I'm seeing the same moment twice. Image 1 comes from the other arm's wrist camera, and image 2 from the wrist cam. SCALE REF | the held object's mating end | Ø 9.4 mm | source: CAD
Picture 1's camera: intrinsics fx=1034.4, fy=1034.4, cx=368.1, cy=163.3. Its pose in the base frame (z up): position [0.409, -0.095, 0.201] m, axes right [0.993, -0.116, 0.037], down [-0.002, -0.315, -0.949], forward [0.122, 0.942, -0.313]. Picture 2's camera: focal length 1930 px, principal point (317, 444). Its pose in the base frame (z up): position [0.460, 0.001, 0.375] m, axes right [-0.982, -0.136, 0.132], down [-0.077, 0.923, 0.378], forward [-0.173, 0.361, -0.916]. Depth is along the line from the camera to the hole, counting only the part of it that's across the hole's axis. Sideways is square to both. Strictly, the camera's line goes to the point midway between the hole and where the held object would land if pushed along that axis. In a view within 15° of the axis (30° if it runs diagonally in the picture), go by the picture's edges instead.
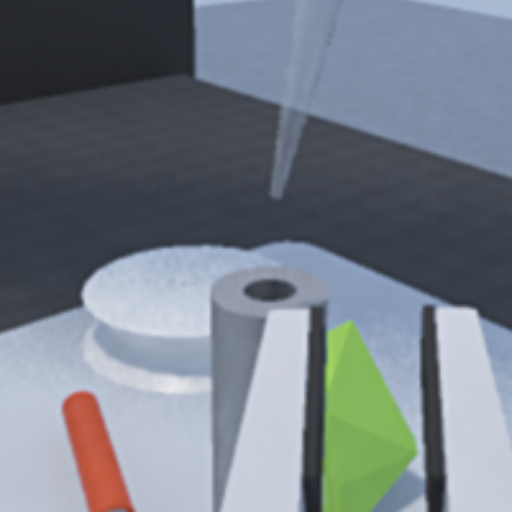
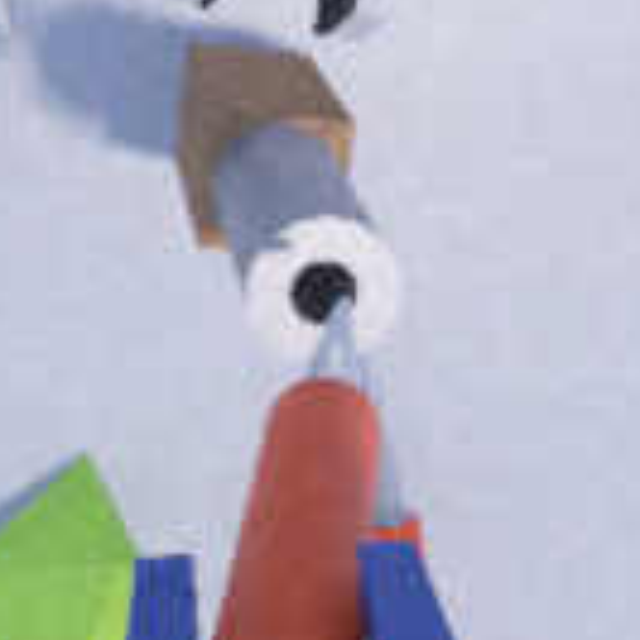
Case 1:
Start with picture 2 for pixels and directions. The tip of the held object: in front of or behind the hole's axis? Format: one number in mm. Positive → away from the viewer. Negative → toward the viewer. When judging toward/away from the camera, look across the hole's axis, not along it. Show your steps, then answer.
Picture 2: tip at (344, 303), hole at (324, 292)
Picture 1: tip at (275, 196), hole at (269, 290)
Let g be the gap along the axis, d the offset away from picture 2's camera, and s the offset to the right in picture 2
s ≈ 1.9 mm
In picture 2 it looks 2.4 mm out along the axis: 0.33 g + 0.94 d - 0.01 s = 2.4
In picture 1 it looks 16.2 mm out along the axis: 0.9 g + 0.36 d - 0.23 s = 16.2
Solving: g = 20.3 mm, d = -4.6 mm
=> -4.6
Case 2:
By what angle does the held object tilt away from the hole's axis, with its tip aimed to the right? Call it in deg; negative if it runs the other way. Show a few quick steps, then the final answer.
Tip at (344, 303)
50 mm back along its center line: (320, 449)
If it were straight, that would be at (413, 449)
The difference has a component of 84.4 px to the left
At about 9.44 px/mm, that's 84.4 / 9.44 = 8.9 mm
Its rear end leans asin(8.9 / 50) = 10° that way, so its tip points to the right
=> 10
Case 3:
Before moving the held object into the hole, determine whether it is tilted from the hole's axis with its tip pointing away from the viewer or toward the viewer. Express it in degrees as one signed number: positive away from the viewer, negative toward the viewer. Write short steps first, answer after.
Tip at (344, 303)
50 mm back along its center line: (320, 449)
If it were straight, that would be at (413, 449)
The difference has a component of 34.9 px toward the viewer
At about 8.57 px/mm, that's 34.9 / 8.57 = 4.1 mm
Its rear end leans asin(4.1 / 50) = 5° that way, so its tip points away from the viewer
=> 5
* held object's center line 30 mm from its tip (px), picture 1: (312, 28)
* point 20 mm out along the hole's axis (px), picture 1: (270, 187)
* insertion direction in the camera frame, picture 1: [-0.04, 0.95, 0.31]
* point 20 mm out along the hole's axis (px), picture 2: (344, 339)
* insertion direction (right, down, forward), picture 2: [-0.13, -0.38, 0.92]
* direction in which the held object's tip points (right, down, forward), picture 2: [0.06, -0.38, 0.92]
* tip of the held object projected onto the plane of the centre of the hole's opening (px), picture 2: (323, 258)
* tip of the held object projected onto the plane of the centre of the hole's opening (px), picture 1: (274, 302)
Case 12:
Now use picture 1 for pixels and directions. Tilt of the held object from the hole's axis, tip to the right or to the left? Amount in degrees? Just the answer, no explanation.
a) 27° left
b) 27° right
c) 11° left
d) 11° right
c
